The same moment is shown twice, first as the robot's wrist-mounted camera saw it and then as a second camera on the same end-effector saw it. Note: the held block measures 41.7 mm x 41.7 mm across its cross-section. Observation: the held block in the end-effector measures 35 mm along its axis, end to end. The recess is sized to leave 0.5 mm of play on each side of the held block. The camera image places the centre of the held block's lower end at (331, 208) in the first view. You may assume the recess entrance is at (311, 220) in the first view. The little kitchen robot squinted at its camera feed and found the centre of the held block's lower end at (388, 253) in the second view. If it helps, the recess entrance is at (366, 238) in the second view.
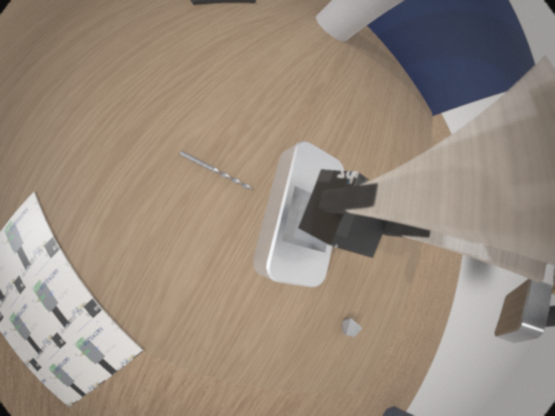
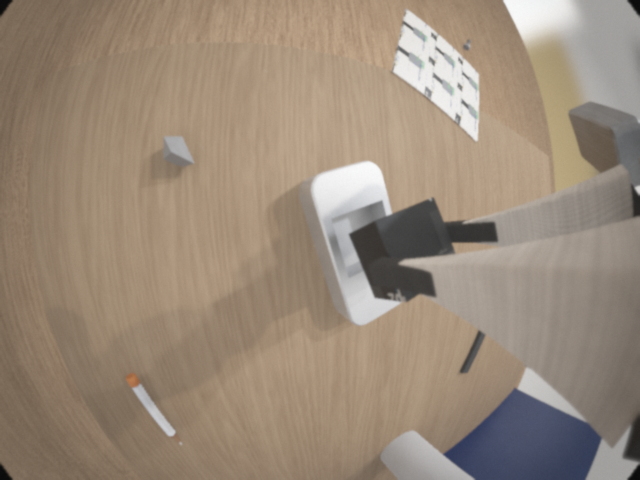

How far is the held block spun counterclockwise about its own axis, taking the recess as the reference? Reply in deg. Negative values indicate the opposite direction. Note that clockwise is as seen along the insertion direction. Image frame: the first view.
0
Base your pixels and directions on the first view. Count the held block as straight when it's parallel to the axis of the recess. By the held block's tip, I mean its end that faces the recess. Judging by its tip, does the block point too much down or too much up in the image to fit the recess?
up
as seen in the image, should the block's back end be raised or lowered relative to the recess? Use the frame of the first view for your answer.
it should be raised.
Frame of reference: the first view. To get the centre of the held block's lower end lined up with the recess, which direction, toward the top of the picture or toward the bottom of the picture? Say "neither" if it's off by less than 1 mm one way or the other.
down
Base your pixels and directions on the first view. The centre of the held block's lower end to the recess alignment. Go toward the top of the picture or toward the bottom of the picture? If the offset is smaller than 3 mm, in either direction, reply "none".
down
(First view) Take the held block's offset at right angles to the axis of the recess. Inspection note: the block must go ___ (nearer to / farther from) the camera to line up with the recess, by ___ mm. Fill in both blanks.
Nearer to, 2 mm
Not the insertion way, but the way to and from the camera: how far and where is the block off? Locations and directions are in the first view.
2 mm too far from the camera
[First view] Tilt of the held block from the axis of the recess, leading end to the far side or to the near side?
far side
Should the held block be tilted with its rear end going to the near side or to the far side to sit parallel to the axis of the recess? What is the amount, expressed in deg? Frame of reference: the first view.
4 degrees to the far side
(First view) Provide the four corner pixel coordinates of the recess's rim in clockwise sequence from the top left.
(294, 185), (334, 204), (325, 252), (281, 240)
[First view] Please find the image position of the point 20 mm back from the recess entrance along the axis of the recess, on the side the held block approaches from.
(328, 219)
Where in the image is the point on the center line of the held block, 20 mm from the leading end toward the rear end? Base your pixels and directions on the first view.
(350, 214)
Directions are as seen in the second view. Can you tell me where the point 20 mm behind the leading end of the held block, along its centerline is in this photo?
(406, 249)
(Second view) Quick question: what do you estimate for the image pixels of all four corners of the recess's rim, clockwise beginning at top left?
(331, 218), (382, 199), (395, 254), (348, 278)
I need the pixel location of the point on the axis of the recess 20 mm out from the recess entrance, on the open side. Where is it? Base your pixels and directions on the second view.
(383, 241)
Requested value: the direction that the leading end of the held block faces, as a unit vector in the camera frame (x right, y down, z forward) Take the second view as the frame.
[-0.24, 0.15, 0.96]
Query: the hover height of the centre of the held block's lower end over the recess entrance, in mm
21
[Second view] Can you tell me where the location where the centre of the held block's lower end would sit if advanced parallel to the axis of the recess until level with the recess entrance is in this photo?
(369, 248)
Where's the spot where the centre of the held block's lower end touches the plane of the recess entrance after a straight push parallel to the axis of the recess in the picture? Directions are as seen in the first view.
(312, 210)
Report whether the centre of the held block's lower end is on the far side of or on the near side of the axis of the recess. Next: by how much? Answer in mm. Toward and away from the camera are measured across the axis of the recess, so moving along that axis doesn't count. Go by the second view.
5 mm to the far side
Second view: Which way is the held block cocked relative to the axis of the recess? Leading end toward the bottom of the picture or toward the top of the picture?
down
